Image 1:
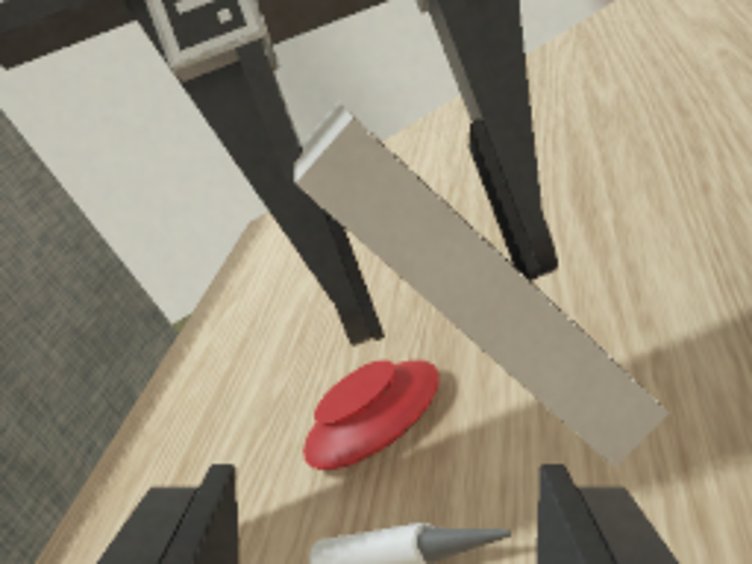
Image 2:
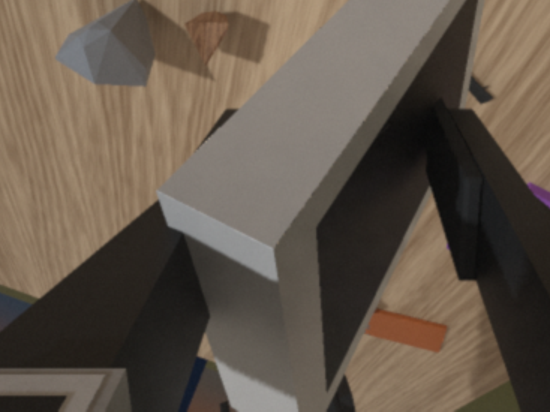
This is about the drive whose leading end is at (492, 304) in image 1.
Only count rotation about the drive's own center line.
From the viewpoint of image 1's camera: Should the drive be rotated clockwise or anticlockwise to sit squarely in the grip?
Clockwise
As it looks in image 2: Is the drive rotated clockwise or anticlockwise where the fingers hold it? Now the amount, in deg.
Clockwise, 28°
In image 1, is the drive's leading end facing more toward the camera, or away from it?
Toward
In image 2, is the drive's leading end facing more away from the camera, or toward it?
Away
